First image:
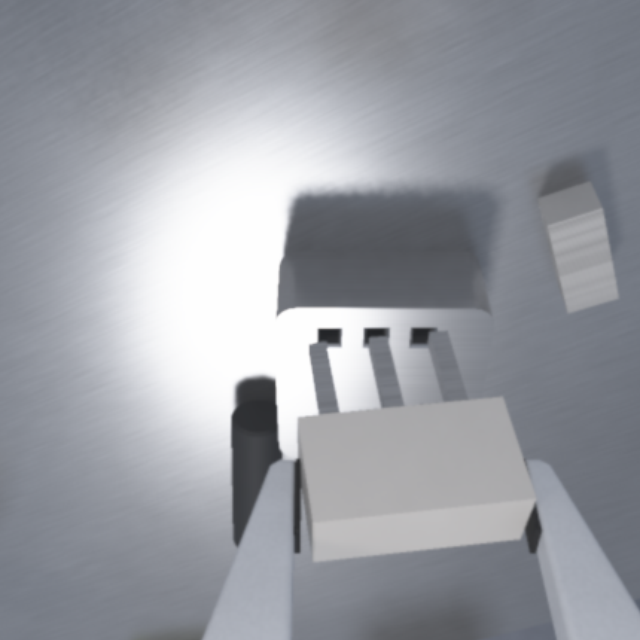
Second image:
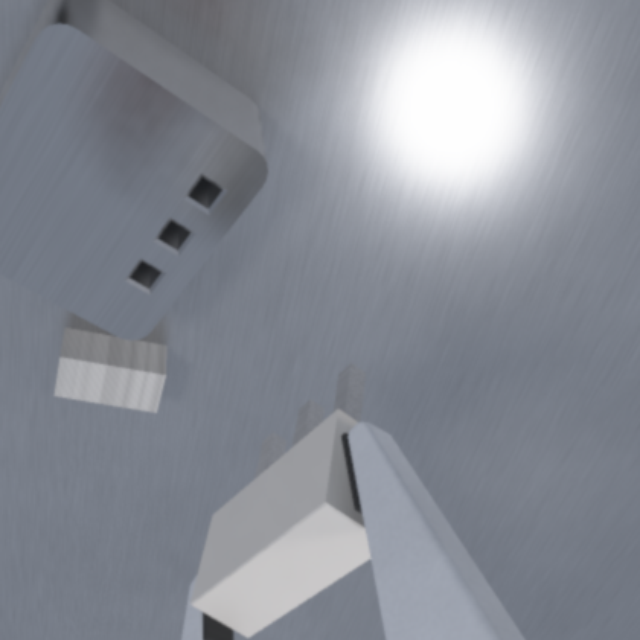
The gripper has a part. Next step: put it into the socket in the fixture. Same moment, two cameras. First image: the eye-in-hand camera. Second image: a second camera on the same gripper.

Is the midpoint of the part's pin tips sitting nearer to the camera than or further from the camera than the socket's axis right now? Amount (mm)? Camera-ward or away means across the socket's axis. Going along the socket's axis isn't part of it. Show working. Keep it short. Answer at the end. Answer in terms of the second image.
The second image: tip at (311, 409), socket at (174, 237)
The first image: tip at (377, 343), socket at (376, 337)
Let g be the gap along the axis, d the offset away from the second image's camera, and s the offset to the right in the second image
s ≈ 25.8 mm
In the second image it looks 32.2 mm out along the axis: 0.49 g + 0.87 d - 0.11 s = 32.2
In the first image it looks 1.0 mm out along the axis: 0.62 g - 0.43 d - 0.66 s = 1.0
Solving: g = 41.0 mm, d = 17.2 mm
Answer: Further, 17.2 mm

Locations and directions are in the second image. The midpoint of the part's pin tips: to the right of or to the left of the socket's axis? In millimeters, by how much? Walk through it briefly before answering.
Tip at (311, 409), socket at (174, 237)
Gap along the axis ≈ 41.4 mm
Pushed straight in, it lands at (293, 293)
Its miss has a component of 114.8 px to the right
Scale that way ≈ 4.45 px/mm
Offset = 114.8 / 4.45 = 25.8 mm
Answer: Right, 25.8 mm

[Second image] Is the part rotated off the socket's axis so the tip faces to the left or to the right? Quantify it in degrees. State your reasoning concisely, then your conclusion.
Tip at (311, 409)
30 mm back along its center line: (292, 519)
If it were straight, that would be at (329, 520)
The difference has a component of 36.0 px to the left
At about 5.78 px/mm, that's 36.0 / 5.78 = 6.2 mm
Its tail end leans asin(6.2 / 30) = 12° that way, so its tip points to the right
Answer: Right, 12 deg

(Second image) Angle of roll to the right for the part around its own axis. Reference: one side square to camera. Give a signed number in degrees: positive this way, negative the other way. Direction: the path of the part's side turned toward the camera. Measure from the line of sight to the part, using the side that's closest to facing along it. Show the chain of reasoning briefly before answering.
Across its tip, its midline runs from (304, 404) to (318, 413)
Square to the camera, that would run from (302, 407) to (320, 410)
So it's rolled about 32° to the right
Answer: 32

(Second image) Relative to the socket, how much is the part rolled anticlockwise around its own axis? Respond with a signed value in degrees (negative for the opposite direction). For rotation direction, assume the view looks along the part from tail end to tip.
0
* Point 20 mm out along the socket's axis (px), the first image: (380, 389)
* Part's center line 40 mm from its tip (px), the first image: (418, 516)
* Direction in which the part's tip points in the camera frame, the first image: [-0.13, -0.80, 0.59]
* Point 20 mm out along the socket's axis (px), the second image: (173, 286)
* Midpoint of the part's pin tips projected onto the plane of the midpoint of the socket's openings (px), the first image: (368, 231)

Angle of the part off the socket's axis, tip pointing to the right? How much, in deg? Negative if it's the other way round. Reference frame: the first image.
-6
